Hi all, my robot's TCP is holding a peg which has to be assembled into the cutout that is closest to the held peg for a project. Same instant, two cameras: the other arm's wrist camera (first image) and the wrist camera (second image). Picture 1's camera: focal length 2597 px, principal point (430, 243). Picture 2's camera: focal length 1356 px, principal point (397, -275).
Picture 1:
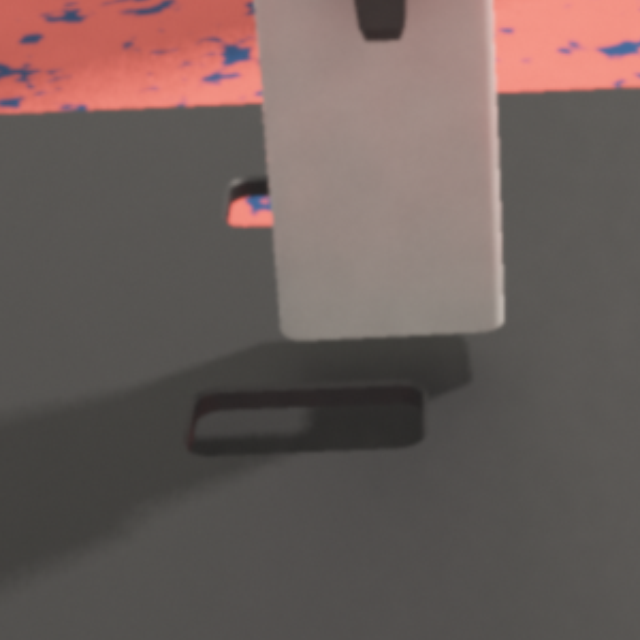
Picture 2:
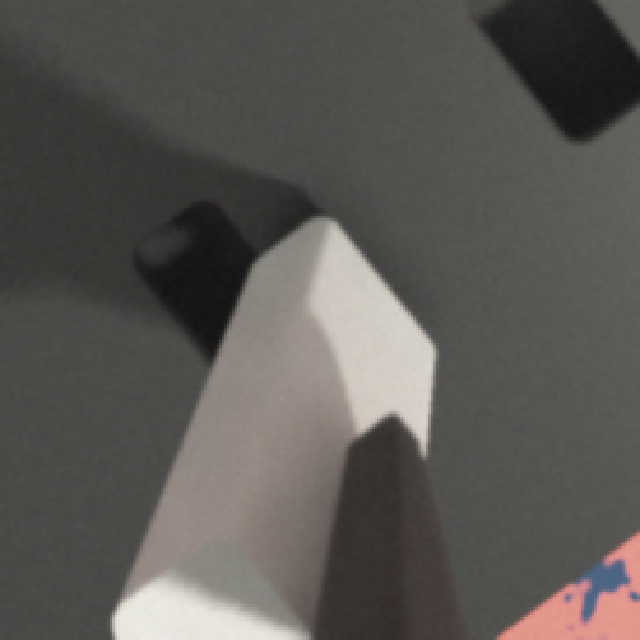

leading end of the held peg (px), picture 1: (392, 304)
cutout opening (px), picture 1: (306, 416)
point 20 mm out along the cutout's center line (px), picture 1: (293, 234)
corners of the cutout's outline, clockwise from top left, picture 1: (195, 389), (423, 380), (423, 445), (185, 455)
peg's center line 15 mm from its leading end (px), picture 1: (384, 174)
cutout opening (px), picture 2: (222, 298)
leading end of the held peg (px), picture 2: (342, 313)
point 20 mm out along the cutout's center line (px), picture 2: (194, 380)
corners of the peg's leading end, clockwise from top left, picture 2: (243, 270), (324, 209), (442, 356), (360, 416)
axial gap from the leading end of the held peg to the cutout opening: 5.7 mm
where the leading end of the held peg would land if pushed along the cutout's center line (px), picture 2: (345, 292)
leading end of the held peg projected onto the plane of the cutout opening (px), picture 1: (394, 353)

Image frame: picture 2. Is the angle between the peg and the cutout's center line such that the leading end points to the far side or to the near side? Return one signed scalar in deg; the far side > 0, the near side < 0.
-3

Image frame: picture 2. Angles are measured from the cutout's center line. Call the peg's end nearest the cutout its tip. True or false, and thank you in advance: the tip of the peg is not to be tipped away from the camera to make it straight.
False

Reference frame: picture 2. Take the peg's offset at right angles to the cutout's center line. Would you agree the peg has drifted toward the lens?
Yes

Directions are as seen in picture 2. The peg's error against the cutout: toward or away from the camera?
Toward

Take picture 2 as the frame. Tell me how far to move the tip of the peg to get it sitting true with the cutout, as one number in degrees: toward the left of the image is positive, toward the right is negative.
2°

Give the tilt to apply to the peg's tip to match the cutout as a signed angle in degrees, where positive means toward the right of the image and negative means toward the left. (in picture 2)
-2°

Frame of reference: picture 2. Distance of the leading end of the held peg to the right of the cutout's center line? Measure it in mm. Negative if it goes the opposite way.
14.6

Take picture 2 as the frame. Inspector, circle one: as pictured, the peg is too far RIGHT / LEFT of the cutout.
Right

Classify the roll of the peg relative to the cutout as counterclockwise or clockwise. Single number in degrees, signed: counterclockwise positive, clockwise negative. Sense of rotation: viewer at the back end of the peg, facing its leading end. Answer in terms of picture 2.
1

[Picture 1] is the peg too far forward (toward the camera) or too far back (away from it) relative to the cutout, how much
too far back, 12.2 mm
